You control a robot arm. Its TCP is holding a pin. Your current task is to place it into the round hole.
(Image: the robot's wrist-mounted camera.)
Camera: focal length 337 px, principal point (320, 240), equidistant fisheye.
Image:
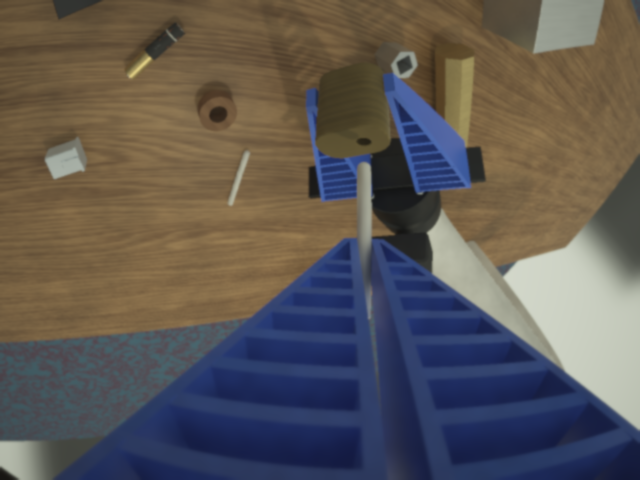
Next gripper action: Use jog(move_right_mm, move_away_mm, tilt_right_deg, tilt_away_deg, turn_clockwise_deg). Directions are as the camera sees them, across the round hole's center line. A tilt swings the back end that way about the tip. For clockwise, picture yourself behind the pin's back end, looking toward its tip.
jog(-0.1, 1.5, -1, 2, 0)

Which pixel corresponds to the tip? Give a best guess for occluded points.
(363, 163)

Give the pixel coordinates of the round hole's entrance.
(363, 142)

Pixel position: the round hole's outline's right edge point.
(371, 142)

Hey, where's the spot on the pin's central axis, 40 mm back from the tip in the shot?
(363, 269)

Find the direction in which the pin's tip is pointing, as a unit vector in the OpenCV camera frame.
[0.05, -0.95, 0.30]

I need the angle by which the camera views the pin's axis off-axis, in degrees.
59.0 degrees

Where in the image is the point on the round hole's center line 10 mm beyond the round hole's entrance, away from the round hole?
(363, 164)

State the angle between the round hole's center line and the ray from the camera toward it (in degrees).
57.7 degrees

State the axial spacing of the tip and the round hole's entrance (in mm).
10 mm

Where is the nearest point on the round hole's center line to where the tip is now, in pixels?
(363, 164)

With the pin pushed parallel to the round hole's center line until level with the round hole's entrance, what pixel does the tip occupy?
(363, 140)
